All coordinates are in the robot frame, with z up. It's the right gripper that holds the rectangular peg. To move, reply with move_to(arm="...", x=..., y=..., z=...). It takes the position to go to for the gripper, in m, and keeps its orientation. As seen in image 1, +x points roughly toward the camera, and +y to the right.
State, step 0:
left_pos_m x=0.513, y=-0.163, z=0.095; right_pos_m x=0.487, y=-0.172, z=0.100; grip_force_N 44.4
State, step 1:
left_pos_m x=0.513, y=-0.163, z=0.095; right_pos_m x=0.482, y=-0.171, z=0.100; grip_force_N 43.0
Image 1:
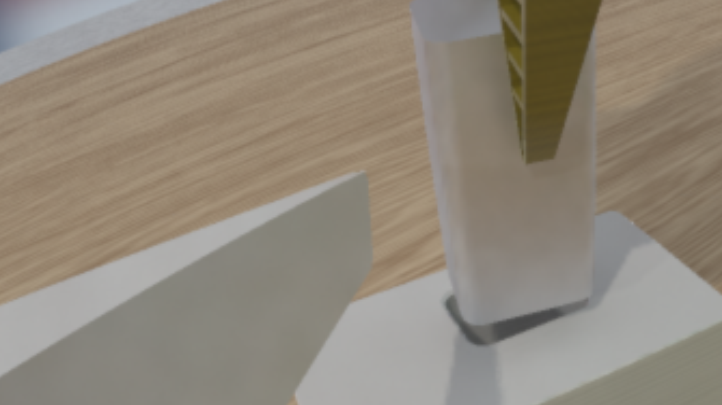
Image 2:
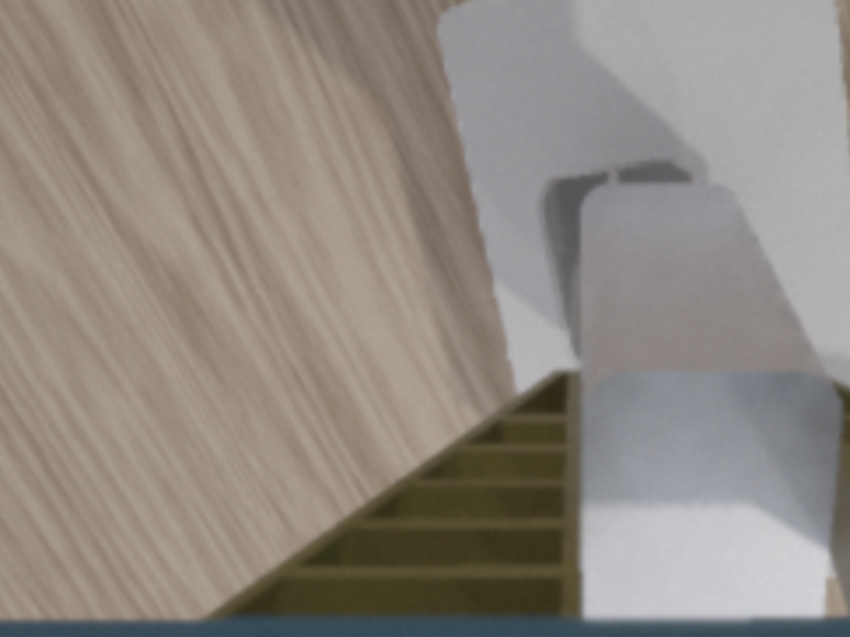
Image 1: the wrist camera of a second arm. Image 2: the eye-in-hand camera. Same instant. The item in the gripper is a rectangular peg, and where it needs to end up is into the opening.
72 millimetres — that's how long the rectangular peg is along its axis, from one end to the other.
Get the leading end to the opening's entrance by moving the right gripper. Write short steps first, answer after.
Now at x=0.482, y=-0.171, z=0.100
Move by x=-0.005, y=-0.002, z=-0.010
x: 0.482 - 0.005 = 0.477
y: -0.171 - 0.002 = -0.173
z: 0.100 - 0.010 = 0.090
=> move_to(arm="right", x=0.477, y=-0.173, z=0.090)
